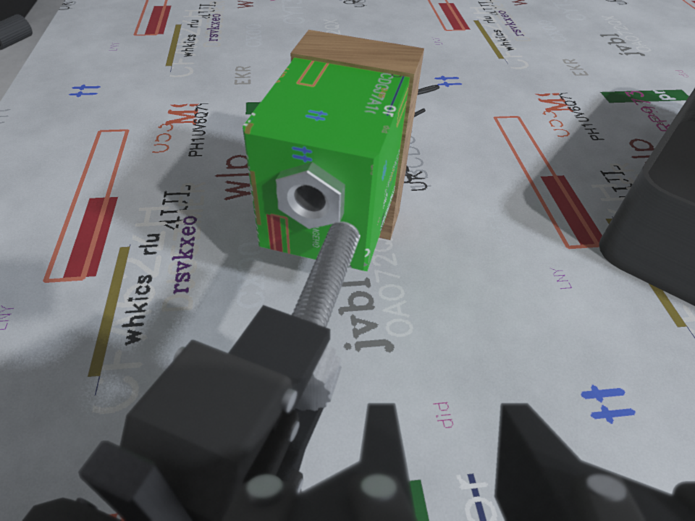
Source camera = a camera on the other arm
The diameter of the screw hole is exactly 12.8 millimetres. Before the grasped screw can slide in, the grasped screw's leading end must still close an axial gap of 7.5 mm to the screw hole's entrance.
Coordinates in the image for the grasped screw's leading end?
(344, 232)

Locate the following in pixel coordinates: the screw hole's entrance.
(308, 202)

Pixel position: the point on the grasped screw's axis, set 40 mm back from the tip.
(310, 317)

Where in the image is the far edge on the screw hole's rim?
(303, 212)

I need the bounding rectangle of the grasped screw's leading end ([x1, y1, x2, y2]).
[330, 221, 359, 243]

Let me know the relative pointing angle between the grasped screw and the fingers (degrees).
6°

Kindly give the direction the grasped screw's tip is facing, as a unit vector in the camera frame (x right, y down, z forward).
[0.27, -0.71, 0.65]
